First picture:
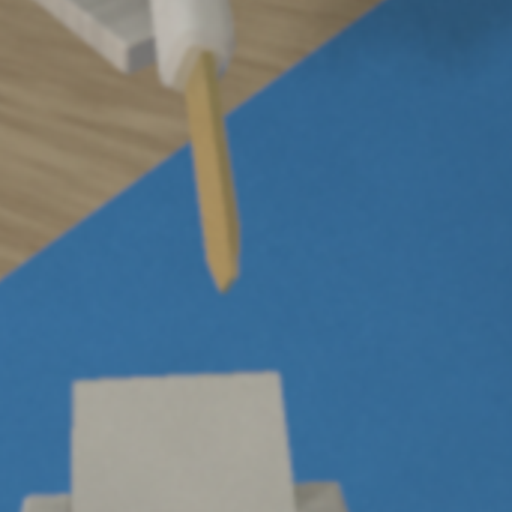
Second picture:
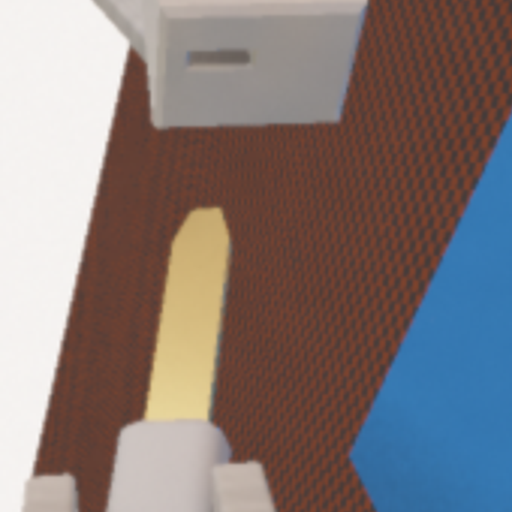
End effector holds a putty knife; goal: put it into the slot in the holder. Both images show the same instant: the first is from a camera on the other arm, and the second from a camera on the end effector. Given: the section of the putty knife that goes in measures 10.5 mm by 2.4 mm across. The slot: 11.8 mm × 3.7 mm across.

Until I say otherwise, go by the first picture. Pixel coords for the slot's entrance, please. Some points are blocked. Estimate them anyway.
(155, 416)

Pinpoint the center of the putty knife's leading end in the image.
(228, 284)

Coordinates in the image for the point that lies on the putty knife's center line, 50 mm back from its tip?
(197, 63)

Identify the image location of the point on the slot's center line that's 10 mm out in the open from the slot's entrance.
(153, 368)

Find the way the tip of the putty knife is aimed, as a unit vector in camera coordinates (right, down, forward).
[0.11, 0.89, -0.45]

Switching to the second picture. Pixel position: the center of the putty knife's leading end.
(206, 211)

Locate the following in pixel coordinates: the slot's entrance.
(220, 60)

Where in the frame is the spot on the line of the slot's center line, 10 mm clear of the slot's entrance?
(226, 100)

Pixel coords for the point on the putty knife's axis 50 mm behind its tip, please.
(175, 441)

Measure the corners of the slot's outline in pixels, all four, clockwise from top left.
(190, 54), (253, 52), (251, 66), (188, 68)

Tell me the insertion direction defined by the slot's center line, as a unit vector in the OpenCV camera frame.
[-0.07, -0.85, 0.52]

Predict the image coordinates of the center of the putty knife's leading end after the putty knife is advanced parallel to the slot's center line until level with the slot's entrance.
(194, 111)

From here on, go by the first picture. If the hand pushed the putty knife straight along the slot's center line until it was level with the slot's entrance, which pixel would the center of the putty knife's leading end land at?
(240, 397)

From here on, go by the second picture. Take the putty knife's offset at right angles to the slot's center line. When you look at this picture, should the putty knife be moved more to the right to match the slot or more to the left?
right

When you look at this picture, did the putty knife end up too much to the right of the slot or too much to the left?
left

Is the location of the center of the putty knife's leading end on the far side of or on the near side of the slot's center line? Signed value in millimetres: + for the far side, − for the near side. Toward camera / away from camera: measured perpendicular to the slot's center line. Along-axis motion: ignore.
12.9

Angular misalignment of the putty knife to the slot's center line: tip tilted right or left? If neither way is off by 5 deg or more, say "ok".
right

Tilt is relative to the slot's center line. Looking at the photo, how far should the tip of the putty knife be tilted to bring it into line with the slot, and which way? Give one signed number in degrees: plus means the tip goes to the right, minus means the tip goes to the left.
-10.9°

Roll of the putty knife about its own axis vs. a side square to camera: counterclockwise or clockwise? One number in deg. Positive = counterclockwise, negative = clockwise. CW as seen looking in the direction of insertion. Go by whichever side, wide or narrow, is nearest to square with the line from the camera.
18.7

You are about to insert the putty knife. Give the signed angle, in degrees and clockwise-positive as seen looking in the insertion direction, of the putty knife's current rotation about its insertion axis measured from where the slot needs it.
-17.7°

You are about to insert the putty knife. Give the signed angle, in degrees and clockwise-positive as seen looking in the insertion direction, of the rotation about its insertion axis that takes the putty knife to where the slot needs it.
+17.7°

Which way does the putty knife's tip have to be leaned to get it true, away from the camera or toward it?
Toward

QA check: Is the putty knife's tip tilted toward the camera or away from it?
The tip is tilted 5.0° away from the camera.

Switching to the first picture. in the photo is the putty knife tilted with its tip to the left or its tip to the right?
right
